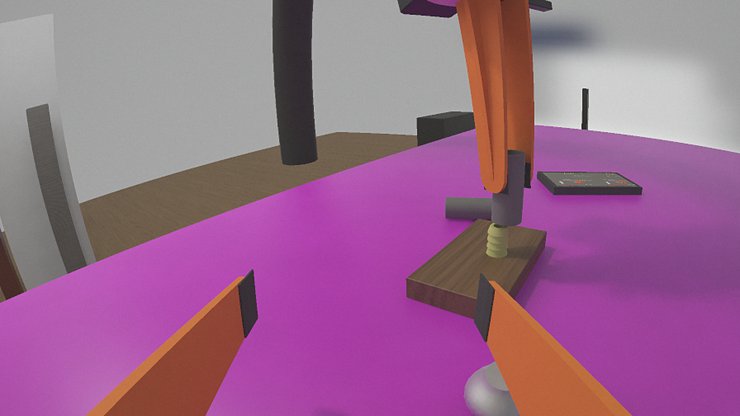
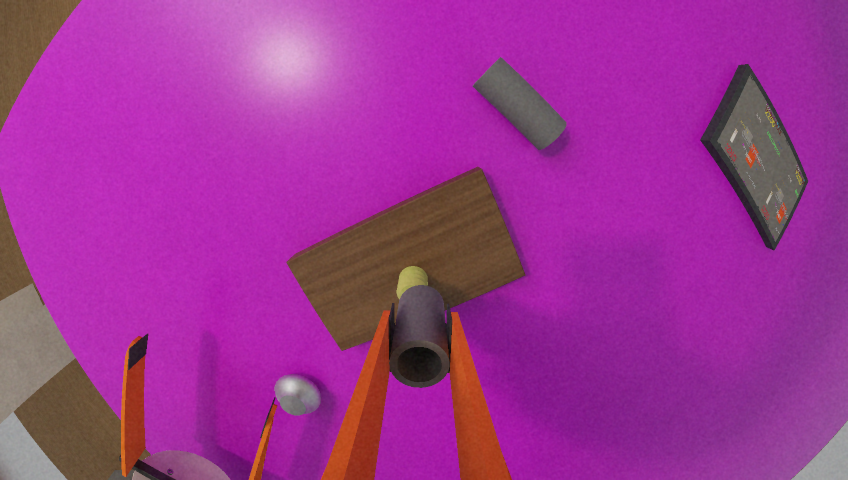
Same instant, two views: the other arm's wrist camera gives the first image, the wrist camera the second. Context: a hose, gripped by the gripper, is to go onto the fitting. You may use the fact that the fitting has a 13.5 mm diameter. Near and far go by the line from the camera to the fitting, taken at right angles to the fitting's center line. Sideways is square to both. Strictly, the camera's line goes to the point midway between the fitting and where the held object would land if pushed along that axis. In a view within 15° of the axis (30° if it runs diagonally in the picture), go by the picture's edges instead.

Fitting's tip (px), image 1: [498, 225]
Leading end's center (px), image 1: [506, 220]
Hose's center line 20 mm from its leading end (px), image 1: [508, 188]
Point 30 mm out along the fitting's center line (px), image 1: [501, 177]
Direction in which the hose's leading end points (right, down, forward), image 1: [0.07, 0.94, 0.33]
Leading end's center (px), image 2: [421, 305]
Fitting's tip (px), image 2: [411, 296]
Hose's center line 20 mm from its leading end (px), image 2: [420, 330]
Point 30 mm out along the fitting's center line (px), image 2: [409, 334]
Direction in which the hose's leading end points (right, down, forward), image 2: [0.01, -0.28, 0.96]
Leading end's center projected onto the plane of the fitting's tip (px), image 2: [421, 301]
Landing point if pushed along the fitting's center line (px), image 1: [506, 225]

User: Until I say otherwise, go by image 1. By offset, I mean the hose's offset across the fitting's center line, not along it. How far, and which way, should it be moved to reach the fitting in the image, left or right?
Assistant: 4.5 mm left

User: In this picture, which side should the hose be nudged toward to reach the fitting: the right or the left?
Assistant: It should be nudged toward the left.
